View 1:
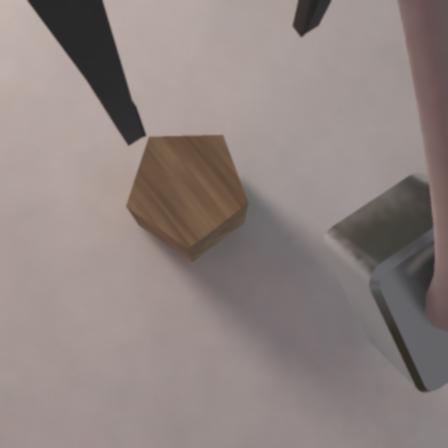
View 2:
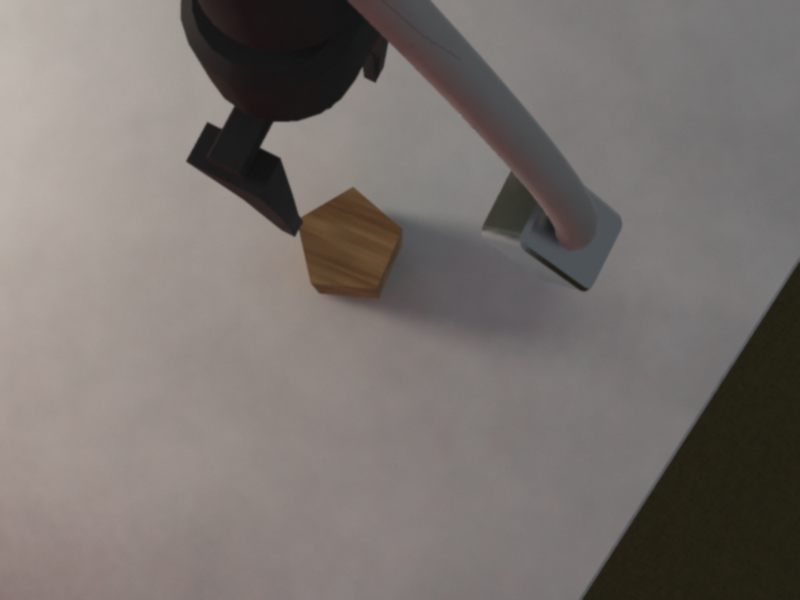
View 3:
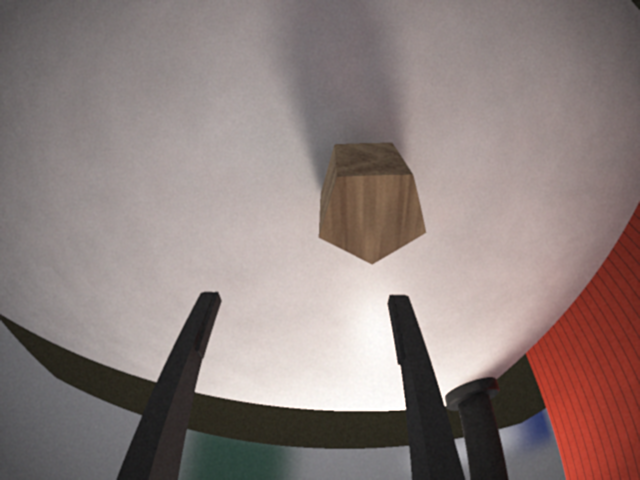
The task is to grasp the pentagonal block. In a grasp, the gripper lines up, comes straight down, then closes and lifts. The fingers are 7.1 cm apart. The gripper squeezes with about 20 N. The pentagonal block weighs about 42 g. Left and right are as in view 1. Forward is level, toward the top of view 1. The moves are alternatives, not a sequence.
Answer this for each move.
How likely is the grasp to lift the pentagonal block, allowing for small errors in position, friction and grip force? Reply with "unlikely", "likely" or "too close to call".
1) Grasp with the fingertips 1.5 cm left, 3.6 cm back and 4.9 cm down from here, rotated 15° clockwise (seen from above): likely
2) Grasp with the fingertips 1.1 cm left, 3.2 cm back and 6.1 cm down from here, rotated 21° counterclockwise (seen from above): likely
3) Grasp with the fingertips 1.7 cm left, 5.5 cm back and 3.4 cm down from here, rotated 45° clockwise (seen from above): unlikely
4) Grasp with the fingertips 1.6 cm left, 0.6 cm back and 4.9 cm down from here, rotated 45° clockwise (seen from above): unlikely
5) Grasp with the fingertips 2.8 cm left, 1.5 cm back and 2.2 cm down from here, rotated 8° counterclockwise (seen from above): unlikely
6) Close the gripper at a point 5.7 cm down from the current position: unlikely
